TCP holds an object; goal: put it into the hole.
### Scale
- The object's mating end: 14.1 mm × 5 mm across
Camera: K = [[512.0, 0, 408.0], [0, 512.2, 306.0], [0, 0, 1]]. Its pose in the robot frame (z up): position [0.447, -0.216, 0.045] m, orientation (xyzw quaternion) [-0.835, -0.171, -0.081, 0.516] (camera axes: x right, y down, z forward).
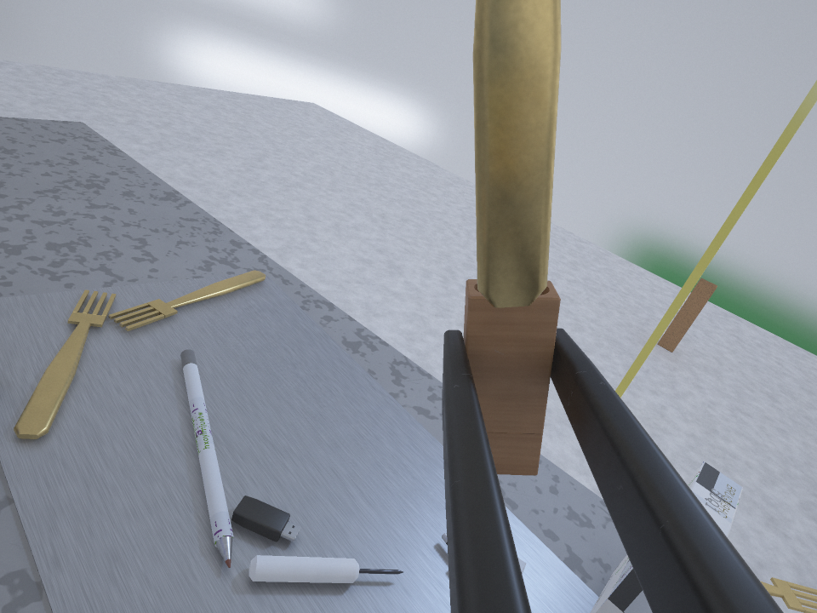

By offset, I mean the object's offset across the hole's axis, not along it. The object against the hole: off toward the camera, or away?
toward the camera

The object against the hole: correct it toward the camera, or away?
away

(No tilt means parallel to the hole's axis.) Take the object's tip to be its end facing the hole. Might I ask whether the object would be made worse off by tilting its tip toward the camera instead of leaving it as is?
No

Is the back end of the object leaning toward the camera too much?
Yes

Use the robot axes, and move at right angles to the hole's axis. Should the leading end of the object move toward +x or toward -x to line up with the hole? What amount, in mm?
-x, 0.2 mm

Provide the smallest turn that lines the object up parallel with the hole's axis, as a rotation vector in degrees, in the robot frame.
[-6, 3, -2]

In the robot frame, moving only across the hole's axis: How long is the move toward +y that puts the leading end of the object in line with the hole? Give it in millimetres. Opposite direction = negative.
9.8

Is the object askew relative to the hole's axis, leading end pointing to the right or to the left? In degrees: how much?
Right, 3 degrees

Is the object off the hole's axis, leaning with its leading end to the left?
No

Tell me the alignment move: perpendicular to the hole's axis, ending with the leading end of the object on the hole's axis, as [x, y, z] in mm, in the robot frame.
[-0.2, 9.8, -0.1]

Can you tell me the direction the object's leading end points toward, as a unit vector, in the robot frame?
[0.37, 0.12, -0.92]

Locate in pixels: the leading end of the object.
[511, 303]

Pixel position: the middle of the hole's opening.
[511, 288]

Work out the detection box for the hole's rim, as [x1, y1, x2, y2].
[474, 281, 549, 295]

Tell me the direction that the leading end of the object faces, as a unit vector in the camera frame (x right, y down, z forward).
[0.08, 0.86, 0.51]

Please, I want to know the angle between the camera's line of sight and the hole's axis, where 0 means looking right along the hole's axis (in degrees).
68 degrees

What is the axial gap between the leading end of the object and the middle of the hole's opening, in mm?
0.6 mm

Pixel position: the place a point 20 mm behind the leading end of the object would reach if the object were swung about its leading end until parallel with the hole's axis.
[520, 208]

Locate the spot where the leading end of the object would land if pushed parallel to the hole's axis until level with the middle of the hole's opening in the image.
[511, 305]
